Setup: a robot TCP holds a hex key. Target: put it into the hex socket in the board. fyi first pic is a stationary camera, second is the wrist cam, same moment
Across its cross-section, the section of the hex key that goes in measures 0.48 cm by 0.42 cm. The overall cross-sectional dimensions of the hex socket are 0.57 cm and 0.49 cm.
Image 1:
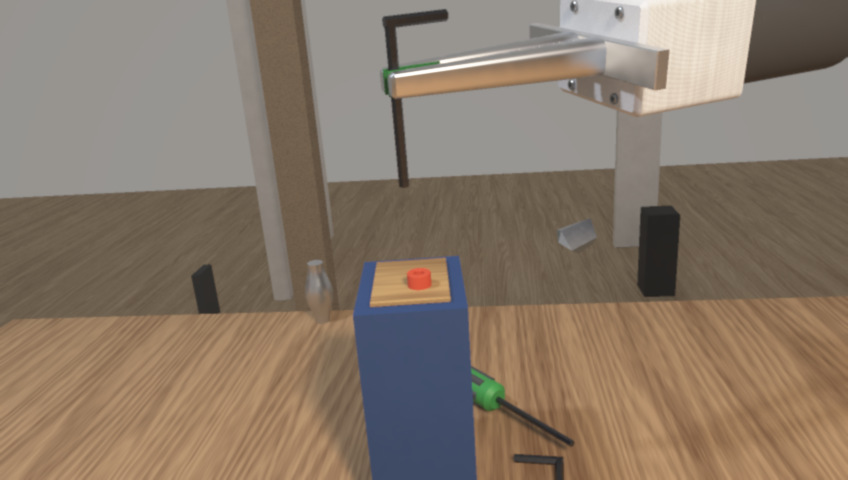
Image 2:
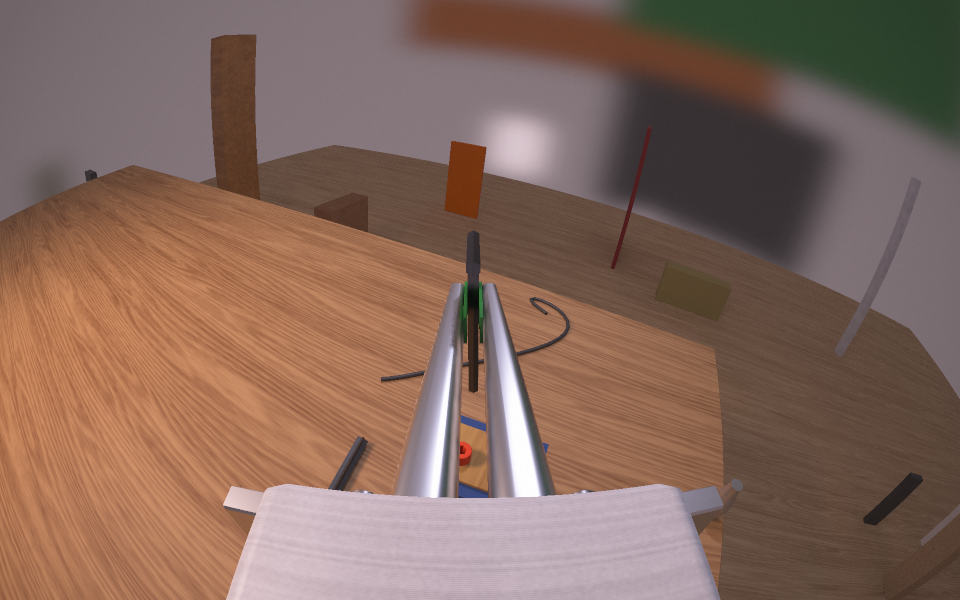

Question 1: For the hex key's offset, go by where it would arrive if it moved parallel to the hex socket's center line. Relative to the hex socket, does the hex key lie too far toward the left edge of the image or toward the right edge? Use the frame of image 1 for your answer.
It lies too far toward the left edge.

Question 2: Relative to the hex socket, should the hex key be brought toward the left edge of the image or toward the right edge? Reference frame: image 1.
It should be brought toward the right edge.

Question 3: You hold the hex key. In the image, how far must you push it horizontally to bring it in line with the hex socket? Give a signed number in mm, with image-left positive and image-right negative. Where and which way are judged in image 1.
-3.4 mm

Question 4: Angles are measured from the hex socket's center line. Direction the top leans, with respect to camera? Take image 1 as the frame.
Toward the camera.

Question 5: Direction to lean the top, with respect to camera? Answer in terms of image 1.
Away from the camera.

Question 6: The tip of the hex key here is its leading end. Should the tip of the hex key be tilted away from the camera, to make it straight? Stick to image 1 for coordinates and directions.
No

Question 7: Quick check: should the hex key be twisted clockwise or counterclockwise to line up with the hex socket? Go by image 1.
clockwise
